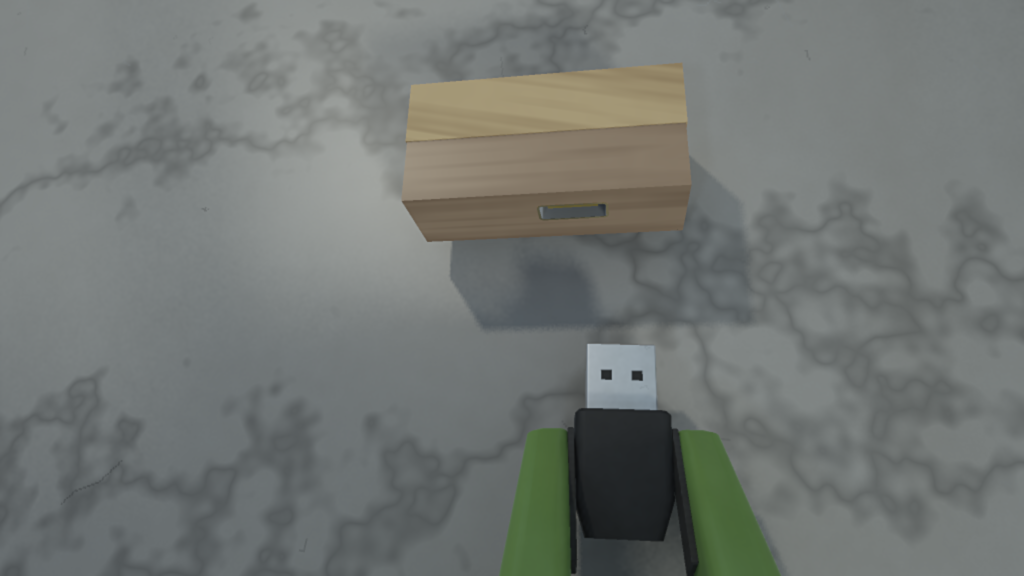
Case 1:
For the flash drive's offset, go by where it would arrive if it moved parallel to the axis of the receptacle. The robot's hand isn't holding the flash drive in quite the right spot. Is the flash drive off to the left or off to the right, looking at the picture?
It's off to the right.

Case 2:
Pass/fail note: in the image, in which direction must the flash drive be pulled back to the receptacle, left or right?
Left

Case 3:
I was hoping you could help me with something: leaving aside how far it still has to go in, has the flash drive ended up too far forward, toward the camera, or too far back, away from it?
back
